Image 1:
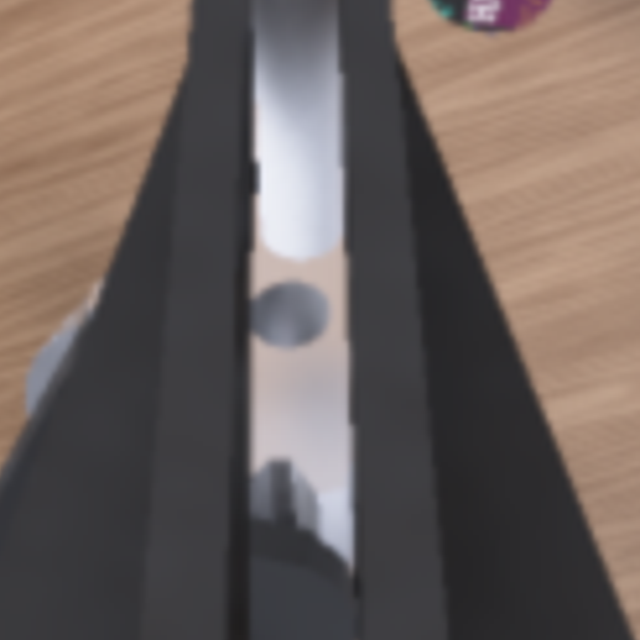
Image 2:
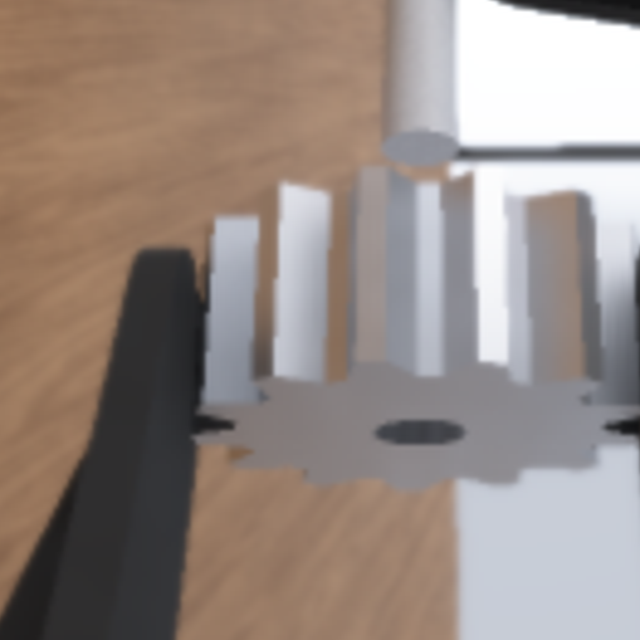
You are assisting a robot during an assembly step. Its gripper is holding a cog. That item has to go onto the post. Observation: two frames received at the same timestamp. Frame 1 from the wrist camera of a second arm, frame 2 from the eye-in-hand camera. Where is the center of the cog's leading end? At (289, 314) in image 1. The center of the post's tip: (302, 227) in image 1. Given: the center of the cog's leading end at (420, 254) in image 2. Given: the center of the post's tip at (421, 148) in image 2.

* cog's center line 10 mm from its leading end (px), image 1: (297, 397)
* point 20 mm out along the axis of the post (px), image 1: (307, 400)
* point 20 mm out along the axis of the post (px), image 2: (421, 389)
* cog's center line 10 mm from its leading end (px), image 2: (420, 381)
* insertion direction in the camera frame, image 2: [-0.02, -0.84, 0.54]
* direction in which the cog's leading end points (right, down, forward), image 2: [-0.02, -0.86, 0.51]
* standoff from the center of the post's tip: 9.7 mm
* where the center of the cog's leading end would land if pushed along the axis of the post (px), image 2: (420, 141)
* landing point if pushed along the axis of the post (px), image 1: (286, 227)
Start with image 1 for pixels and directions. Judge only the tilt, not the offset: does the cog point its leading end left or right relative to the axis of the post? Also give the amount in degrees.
2 degrees left
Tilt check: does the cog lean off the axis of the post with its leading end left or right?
left
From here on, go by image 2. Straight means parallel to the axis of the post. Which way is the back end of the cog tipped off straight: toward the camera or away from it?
The back end is tipped away from the camera.
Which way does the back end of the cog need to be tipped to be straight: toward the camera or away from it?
The back end needs to be tipped toward the camera.
